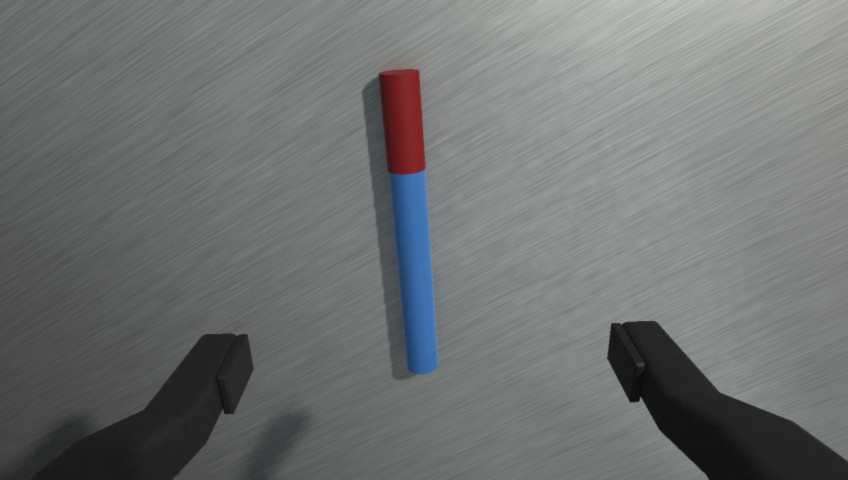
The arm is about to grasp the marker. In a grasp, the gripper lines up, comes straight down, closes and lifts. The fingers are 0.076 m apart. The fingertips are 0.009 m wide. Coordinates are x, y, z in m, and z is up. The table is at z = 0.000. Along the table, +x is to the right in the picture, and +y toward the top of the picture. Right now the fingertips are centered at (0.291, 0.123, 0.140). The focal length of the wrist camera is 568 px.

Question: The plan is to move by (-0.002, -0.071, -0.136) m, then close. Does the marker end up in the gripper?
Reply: Yes
